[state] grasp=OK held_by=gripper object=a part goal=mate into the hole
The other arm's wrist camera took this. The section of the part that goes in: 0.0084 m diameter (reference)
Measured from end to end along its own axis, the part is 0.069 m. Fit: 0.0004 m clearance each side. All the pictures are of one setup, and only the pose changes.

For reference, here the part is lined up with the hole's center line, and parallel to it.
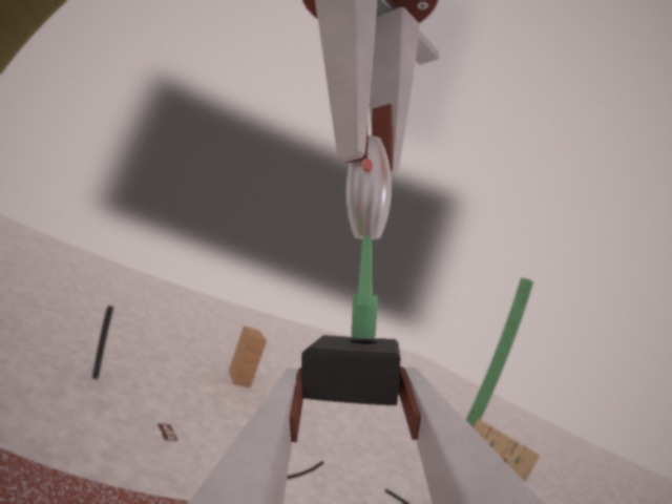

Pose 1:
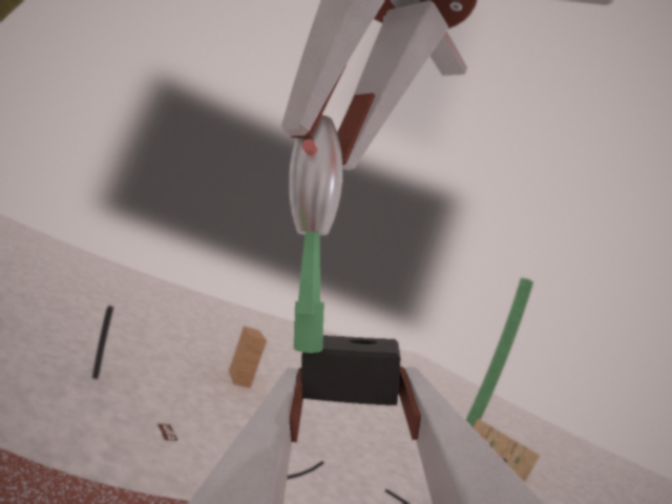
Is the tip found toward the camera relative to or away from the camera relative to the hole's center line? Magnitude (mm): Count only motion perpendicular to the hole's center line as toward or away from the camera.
toward, 18 mm
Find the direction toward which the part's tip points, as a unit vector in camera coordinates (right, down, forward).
[-0.04, 1.00, -0.08]
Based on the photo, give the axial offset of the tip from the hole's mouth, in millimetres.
0 mm

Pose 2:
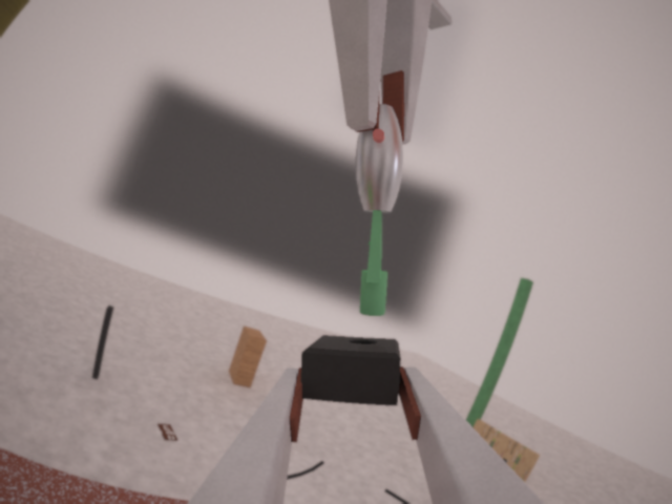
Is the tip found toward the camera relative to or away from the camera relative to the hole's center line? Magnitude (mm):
toward, 3 mm
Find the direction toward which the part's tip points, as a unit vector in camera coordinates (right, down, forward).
[-0.05, 1.00, 0.03]
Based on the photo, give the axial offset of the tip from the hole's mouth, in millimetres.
10 mm

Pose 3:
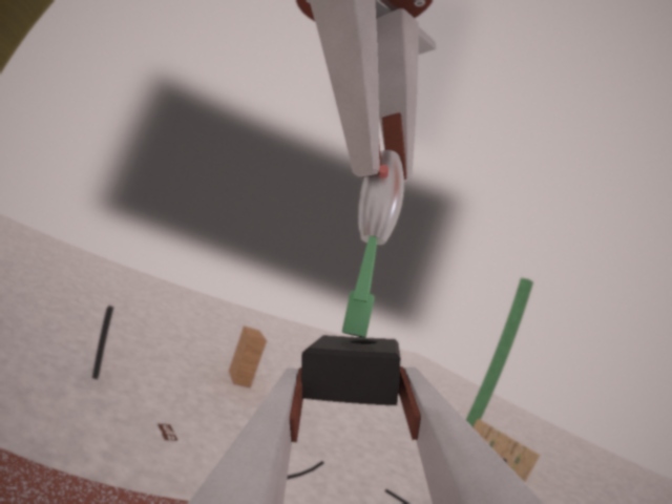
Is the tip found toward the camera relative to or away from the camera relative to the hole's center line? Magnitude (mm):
toward, 4 mm
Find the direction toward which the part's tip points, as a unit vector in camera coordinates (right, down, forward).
[-0.21, 0.94, -0.28]
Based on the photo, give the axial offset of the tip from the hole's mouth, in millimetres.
3 mm
